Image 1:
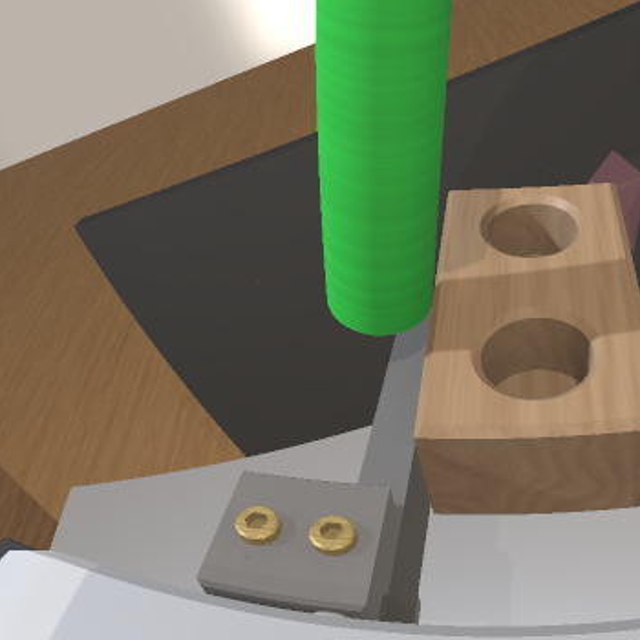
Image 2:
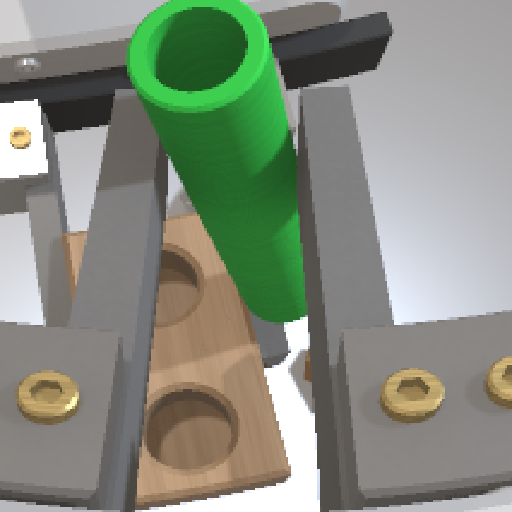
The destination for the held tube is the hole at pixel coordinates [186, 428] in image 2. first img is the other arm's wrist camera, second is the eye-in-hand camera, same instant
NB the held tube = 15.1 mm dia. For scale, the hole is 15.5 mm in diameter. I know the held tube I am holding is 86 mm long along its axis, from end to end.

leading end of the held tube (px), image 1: (379, 296)
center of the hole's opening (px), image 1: (532, 224)
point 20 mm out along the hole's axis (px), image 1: (527, 123)
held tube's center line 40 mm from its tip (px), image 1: (382, 45)
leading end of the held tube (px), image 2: (283, 285)
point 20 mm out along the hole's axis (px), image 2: (182, 412)
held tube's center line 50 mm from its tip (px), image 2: (244, 181)
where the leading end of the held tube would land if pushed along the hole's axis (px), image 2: (281, 292)
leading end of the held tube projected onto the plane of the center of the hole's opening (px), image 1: (384, 318)

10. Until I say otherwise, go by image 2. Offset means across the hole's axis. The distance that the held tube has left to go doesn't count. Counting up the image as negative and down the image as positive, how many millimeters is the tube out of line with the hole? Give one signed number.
-26 mm

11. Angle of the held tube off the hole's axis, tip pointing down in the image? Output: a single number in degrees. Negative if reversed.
1

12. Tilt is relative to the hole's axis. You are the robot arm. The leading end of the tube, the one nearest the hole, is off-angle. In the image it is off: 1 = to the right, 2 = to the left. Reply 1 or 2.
1

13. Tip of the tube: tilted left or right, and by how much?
Right by 9°

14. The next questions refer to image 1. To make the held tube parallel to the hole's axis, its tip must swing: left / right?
right

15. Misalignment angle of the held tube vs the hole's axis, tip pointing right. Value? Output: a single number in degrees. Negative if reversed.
-8

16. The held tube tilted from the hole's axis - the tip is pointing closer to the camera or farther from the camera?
farther

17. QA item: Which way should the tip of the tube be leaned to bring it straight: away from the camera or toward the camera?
The tip should be leaned 3° toward the camera.
